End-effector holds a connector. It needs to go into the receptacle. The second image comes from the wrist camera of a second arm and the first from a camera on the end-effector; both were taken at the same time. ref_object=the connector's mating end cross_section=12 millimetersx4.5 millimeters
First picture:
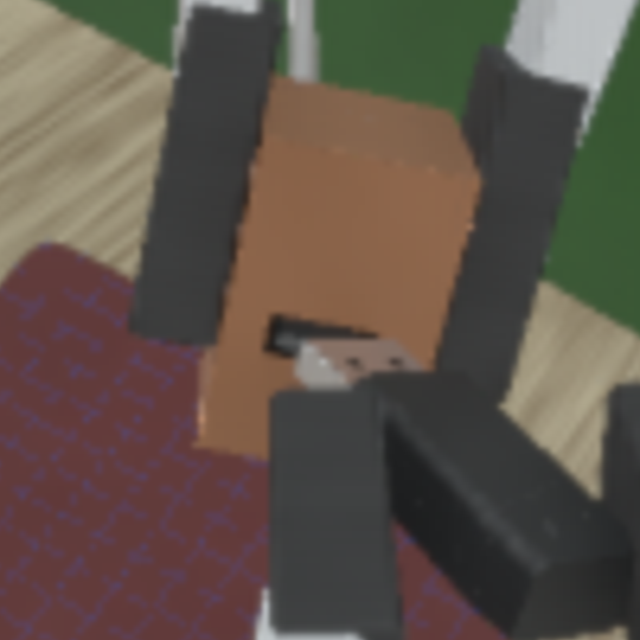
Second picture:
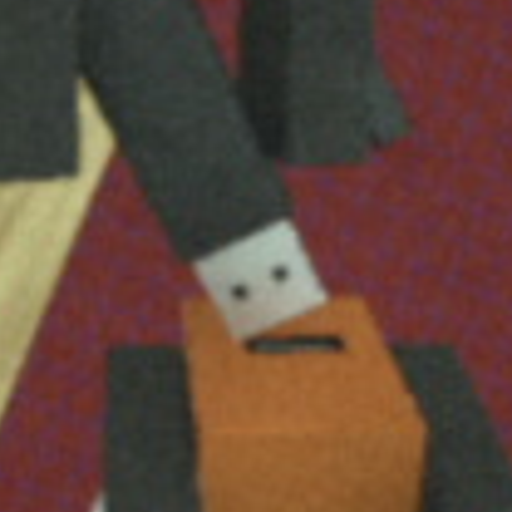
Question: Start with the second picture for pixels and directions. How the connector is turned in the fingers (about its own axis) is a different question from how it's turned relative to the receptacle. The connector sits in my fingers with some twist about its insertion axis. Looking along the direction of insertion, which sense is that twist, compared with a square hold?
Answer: Clockwise
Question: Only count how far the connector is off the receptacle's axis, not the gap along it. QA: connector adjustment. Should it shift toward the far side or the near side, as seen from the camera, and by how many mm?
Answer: Far side, 1.3 mm
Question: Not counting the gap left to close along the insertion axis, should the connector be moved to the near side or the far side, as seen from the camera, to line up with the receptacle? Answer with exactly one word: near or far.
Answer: far
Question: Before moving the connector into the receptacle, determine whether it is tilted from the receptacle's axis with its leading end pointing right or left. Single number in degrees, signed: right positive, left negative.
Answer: 27
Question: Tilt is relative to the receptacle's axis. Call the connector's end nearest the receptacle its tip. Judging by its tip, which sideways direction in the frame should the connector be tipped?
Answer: Left
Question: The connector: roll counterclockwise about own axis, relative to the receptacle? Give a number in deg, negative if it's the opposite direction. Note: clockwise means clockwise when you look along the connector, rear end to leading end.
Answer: -2
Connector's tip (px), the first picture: (344, 354)
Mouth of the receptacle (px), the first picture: (320, 343)
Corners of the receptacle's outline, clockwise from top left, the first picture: (270, 312), (380, 333), (370, 374), (261, 353)
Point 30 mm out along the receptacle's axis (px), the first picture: (332, 471)
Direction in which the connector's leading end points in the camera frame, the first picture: [-0.46, -0.50, 0.73]
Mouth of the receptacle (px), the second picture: (294, 344)
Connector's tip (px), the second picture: (278, 316)
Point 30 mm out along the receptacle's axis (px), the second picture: (306, 104)
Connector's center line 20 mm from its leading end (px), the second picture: (206, 171)
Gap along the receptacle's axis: 4.1 mm
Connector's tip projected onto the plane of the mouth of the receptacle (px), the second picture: (277, 347)
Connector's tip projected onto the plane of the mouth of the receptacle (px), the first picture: (342, 339)
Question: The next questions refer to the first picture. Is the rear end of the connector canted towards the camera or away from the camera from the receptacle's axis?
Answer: Away
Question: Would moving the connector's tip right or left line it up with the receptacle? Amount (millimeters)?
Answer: 2.5 mm left
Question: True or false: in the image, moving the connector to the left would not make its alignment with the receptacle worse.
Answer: True
